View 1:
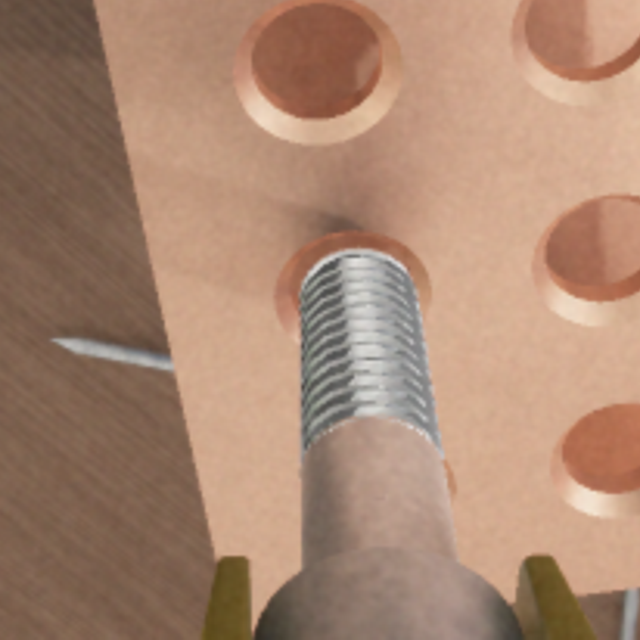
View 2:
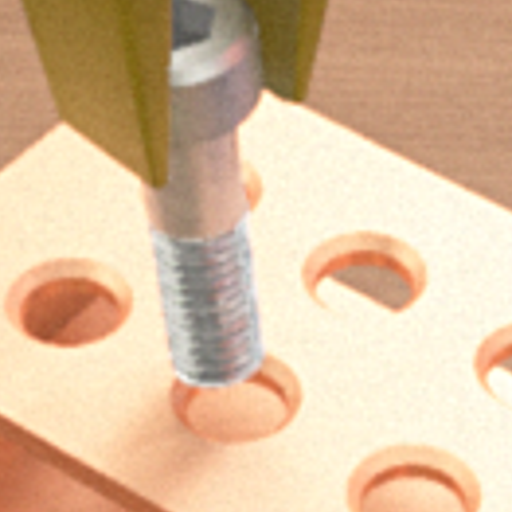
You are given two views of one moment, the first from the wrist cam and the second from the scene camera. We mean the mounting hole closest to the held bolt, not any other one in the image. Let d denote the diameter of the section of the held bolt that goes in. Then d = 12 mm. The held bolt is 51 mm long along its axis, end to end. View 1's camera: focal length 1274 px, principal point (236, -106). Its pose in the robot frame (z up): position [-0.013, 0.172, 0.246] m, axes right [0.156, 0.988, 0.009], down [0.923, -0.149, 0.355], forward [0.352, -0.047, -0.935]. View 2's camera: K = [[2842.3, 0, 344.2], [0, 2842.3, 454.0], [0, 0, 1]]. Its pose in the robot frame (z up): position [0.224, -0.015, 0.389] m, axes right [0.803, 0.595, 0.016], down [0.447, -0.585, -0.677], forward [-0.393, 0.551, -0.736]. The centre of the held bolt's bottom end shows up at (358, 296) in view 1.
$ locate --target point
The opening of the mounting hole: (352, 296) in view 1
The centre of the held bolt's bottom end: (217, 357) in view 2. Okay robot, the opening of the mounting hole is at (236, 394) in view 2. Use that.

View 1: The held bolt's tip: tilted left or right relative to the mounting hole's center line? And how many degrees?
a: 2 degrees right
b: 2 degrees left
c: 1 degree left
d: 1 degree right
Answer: a

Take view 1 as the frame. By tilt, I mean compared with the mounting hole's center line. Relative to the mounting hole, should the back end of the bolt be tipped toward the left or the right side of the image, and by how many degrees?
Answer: Toward the right side, 2 degrees

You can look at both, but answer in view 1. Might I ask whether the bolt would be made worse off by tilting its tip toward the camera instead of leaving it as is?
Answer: No

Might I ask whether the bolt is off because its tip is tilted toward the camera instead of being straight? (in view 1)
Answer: No

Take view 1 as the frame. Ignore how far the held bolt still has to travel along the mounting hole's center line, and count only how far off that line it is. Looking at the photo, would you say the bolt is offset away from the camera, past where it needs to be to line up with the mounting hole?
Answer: No

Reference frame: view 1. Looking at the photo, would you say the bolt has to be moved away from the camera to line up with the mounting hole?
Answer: Yes

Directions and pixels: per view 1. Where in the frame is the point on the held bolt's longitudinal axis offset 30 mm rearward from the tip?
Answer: (377, 529)

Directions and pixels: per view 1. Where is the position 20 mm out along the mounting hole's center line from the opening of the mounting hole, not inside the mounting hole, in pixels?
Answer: (374, 444)

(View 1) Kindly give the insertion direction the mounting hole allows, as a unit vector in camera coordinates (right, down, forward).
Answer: [-0.01, -0.36, 0.93]

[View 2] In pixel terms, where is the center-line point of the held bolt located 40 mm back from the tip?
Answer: (181, 101)

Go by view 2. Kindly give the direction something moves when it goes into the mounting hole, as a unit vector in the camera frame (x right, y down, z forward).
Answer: [-0.02, 0.68, 0.74]

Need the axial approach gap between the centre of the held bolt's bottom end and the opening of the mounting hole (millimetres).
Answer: 4.1 mm

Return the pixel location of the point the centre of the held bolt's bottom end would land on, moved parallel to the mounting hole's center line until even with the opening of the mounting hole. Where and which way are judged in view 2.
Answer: (218, 380)

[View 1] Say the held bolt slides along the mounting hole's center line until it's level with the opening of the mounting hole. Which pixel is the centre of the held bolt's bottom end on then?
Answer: (354, 270)
